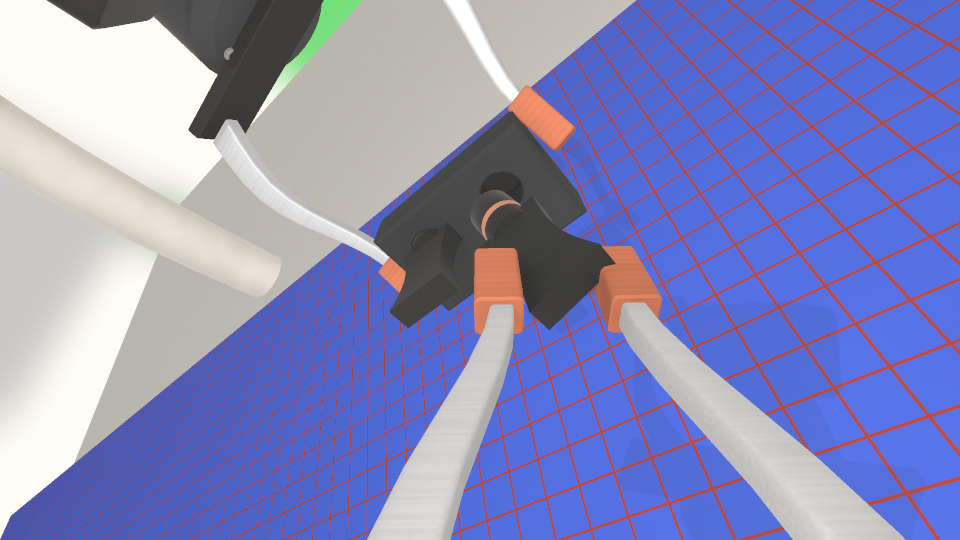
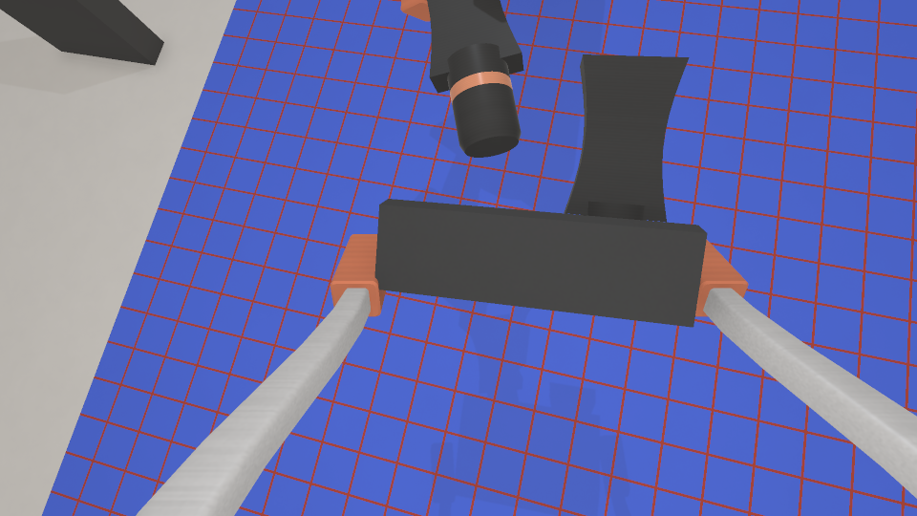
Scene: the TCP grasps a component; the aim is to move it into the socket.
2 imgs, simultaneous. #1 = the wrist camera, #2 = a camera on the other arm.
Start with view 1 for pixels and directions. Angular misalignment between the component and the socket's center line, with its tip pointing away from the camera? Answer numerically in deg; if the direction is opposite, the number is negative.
1

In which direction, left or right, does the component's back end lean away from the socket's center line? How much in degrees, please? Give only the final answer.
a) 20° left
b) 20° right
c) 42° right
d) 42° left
b

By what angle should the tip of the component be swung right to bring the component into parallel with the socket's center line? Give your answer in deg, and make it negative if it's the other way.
20
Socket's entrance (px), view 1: [501, 193]
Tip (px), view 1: [490, 210]
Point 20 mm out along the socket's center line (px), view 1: [504, 218]
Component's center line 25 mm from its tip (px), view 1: [524, 242]
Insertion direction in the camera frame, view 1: [0.00, -0.51, 0.86]
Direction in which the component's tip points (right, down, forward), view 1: [-0.34, -0.44, 0.83]
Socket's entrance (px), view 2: [473, 205]
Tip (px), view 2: [491, 147]
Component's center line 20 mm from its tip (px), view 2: [475, 64]
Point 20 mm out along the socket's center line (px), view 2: [481, 117]
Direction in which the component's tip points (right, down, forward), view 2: [0.17, 0.98, -0.12]
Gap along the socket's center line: 0.0132 m
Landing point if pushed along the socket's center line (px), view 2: [486, 206]
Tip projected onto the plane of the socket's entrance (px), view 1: [489, 193]

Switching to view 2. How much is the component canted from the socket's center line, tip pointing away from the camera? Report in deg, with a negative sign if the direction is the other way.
-13

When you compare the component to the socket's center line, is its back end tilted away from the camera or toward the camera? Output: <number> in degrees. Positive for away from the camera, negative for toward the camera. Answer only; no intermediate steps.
13
